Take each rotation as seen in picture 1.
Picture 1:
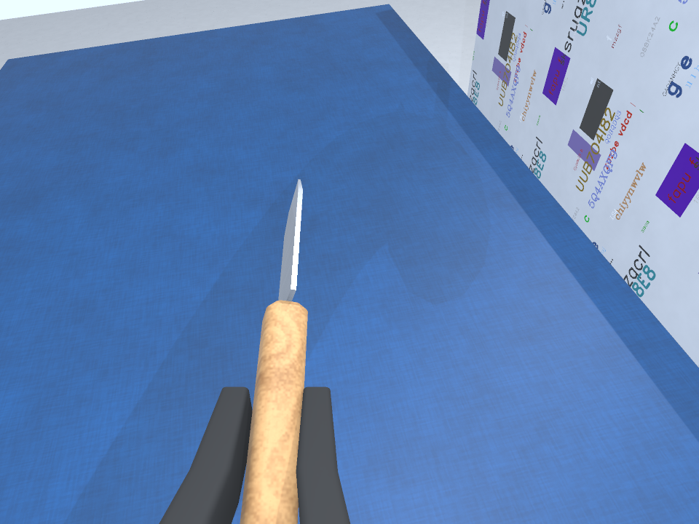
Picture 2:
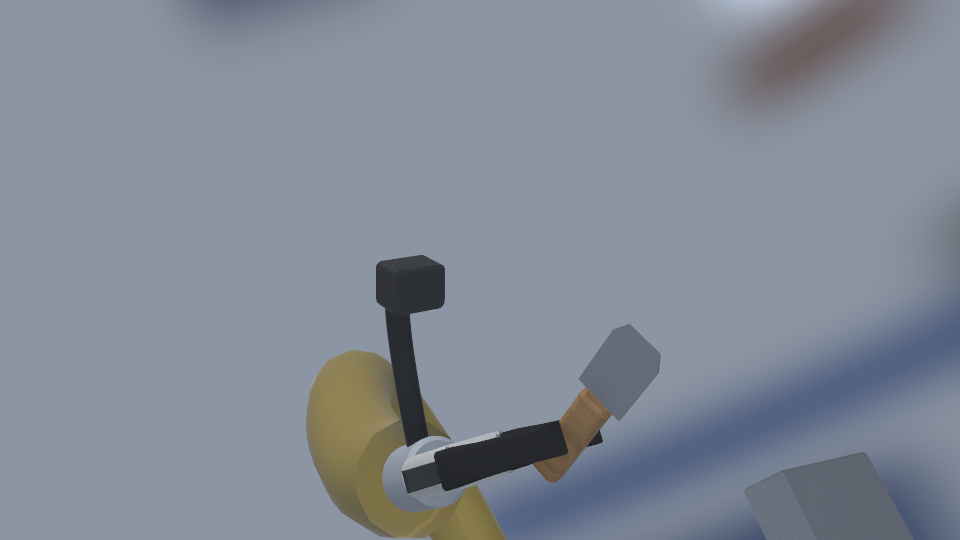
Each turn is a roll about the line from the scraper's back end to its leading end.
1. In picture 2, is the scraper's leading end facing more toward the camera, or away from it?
toward

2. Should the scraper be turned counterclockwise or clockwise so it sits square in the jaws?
counterclockwise

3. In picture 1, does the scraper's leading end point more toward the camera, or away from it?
away
